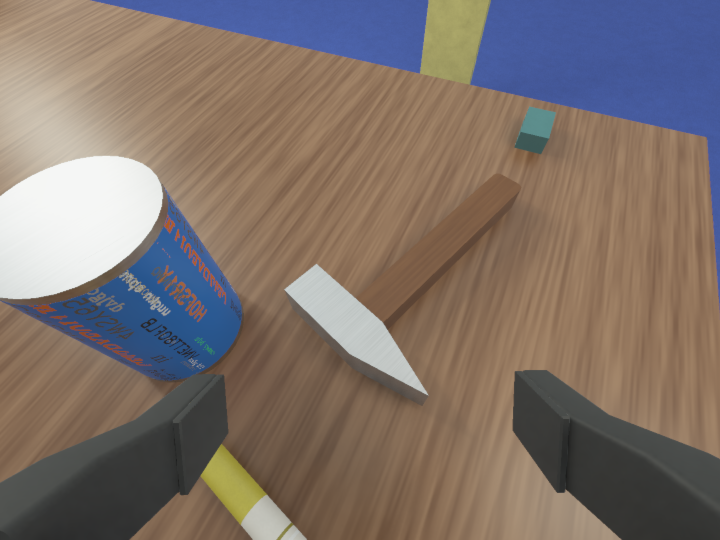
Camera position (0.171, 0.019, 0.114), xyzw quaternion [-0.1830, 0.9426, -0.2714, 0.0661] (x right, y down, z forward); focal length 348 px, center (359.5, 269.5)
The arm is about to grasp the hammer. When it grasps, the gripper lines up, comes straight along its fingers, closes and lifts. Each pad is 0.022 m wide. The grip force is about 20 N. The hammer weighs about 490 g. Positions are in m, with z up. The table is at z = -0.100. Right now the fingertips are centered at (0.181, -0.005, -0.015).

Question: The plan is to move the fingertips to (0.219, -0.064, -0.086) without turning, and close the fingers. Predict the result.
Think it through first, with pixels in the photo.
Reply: Open fingertips: (267, 313) and (427, 311)
Their height above the table: 0.014 m
Way in: clear.
The fingers overlap it by 0.025 m from their tips.
They meet a corner or a slope.
That's too steep for friction to hold.
Answer: It slips out of the fingers as they lift.

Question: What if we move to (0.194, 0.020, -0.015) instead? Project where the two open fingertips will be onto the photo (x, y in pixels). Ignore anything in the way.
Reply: (149, 462) and (458, 460)

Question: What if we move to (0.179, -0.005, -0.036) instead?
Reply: (247, 416) and (498, 413)

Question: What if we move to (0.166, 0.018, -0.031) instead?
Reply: (243, 492) and (530, 490)
